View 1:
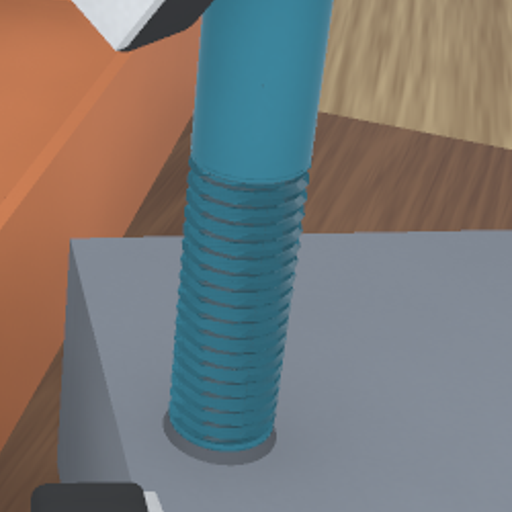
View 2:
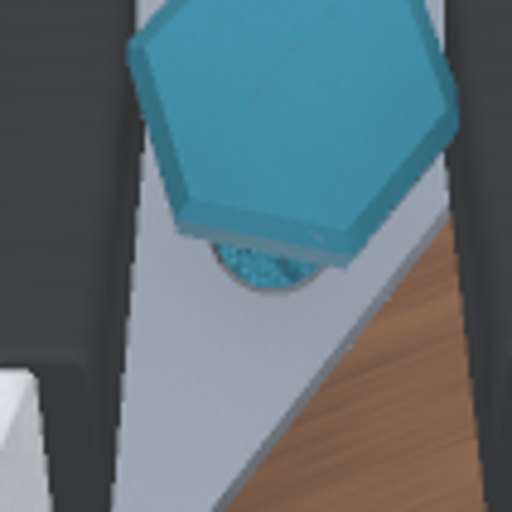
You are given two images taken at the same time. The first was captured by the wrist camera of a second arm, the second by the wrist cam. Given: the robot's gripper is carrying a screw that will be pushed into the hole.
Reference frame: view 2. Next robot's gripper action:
It's lined up and straight, so guide it straight in.
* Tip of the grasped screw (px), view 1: (220, 420)
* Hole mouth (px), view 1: (219, 428)
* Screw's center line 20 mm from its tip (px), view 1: (237, 268)
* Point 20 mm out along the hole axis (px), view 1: (240, 277)
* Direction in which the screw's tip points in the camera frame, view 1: [0.02, 0.86, 0.50]
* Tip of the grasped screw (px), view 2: (274, 222)
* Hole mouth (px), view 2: (274, 224)
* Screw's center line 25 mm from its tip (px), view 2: (280, 180)
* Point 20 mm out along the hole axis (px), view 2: (274, 189)
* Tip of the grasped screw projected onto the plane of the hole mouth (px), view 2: (274, 224)
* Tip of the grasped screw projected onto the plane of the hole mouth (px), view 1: (219, 428)
